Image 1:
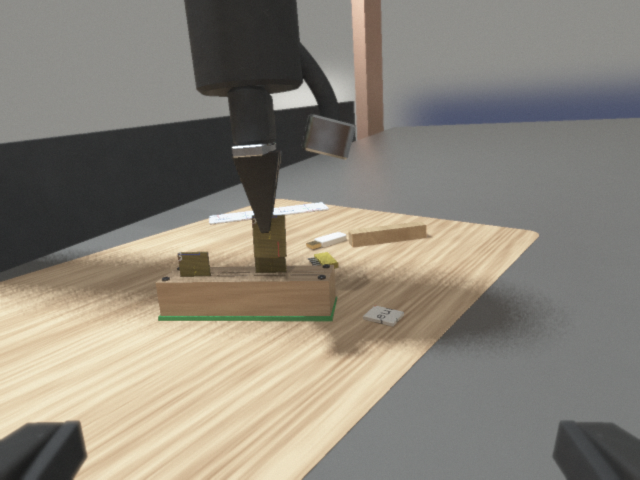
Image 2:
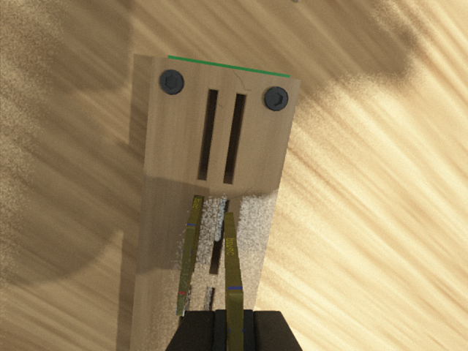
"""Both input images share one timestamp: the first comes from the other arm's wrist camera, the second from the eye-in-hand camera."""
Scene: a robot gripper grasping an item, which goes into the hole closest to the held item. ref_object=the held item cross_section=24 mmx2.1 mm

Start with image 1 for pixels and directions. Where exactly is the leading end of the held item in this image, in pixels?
(270, 257)

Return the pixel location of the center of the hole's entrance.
(268, 275)

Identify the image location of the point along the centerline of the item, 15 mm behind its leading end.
(269, 237)

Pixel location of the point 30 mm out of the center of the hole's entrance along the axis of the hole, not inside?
(265, 236)

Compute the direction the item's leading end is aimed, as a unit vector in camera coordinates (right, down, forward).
[0.02, 0.96, 0.28]

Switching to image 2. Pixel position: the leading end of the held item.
(228, 258)

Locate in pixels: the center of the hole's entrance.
(218, 238)

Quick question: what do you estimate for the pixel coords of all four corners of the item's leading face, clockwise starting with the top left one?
(224, 211), (233, 211), (233, 300), (224, 300)

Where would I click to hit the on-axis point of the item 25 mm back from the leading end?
(233, 331)

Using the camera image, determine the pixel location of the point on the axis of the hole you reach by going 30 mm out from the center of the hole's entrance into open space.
(212, 309)

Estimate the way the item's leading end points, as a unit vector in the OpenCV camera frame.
[-0.05, -0.25, 0.97]

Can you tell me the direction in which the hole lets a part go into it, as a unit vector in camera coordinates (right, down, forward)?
[0.00, -0.29, 0.96]

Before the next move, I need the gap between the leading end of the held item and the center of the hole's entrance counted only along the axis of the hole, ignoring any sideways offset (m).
0.015 m

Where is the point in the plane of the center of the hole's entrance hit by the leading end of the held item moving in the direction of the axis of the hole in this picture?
(229, 230)

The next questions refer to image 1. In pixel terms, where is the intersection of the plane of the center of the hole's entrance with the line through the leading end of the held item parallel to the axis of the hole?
(272, 276)

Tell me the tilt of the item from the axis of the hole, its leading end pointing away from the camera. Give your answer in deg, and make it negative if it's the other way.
3

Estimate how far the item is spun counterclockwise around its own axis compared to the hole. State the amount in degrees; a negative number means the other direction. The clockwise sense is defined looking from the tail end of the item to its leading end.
9

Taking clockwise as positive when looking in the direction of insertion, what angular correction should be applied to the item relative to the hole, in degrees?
9°

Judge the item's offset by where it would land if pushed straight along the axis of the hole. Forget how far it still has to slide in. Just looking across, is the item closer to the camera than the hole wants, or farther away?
closer

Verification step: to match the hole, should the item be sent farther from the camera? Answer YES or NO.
YES

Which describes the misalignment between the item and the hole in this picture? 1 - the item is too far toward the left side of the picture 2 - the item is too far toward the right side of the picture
2

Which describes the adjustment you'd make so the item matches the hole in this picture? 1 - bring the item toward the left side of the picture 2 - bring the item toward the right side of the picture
1

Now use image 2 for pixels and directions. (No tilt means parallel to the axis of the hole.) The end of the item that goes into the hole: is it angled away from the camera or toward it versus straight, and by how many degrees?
Away from the camera, 2°

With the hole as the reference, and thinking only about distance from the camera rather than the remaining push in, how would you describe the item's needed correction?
Further from the camera

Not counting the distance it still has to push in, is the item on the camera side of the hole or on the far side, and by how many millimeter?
On the camera side, 3 mm.
